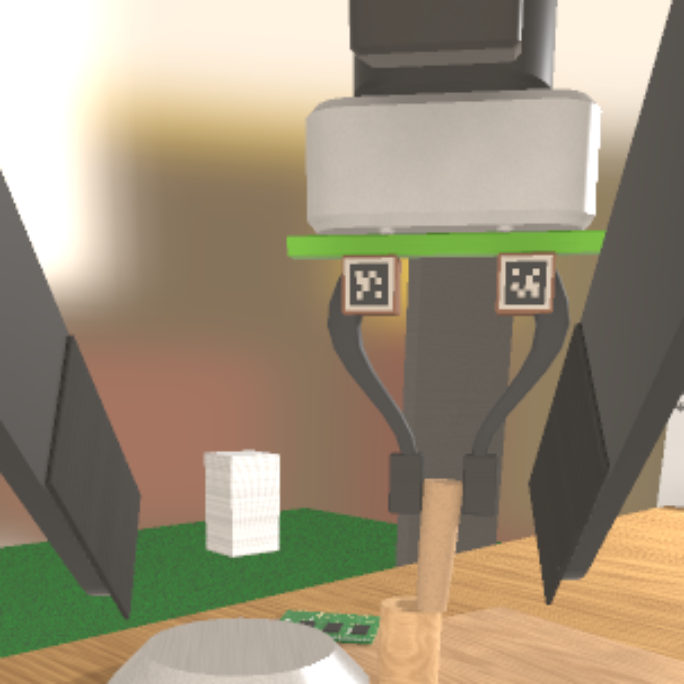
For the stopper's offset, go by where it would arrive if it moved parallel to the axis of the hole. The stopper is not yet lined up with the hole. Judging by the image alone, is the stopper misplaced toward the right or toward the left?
Toward the right

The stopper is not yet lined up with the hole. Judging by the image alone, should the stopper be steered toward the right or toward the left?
Toward the left

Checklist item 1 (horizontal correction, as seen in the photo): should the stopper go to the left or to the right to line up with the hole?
Left

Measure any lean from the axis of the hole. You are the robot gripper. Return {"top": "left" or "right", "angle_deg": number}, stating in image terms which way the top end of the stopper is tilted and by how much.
{"top": "right", "angle_deg": 2}

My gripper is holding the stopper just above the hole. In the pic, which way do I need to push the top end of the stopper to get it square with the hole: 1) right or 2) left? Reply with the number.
2

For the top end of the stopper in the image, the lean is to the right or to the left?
right
